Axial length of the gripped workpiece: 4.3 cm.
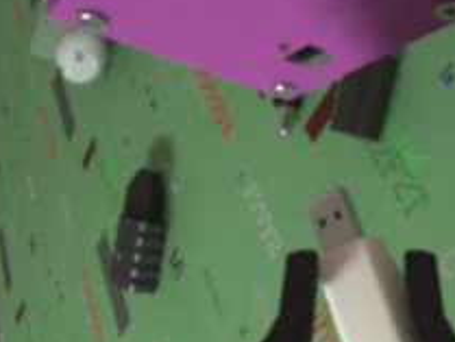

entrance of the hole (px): (310, 58)
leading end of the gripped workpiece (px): (329, 196)
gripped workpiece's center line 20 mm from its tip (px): (362, 286)
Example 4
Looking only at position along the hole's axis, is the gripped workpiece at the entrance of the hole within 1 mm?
no
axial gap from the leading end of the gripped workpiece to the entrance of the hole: 25.0 mm
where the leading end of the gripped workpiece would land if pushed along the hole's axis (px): (329, 77)
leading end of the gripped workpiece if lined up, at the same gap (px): (310, 185)
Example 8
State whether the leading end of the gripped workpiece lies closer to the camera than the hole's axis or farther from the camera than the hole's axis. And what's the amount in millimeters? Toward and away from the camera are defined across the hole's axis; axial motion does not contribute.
8.4 mm farther
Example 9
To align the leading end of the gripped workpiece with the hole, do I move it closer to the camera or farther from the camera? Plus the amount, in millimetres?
8.4 mm closer
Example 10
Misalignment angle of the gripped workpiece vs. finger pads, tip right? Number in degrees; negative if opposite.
-20
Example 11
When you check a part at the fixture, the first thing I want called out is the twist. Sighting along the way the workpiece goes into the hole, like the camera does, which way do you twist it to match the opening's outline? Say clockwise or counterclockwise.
counterclockwise
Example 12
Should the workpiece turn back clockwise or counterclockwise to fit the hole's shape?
counterclockwise
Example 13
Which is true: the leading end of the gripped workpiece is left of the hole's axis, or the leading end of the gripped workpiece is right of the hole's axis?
right
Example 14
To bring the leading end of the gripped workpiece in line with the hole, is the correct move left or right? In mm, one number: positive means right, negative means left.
-3.8
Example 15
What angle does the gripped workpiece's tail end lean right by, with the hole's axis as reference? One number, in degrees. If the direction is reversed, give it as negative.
19
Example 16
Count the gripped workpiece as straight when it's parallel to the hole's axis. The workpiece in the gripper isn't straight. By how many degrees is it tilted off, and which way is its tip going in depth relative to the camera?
8°, tip away from the camera
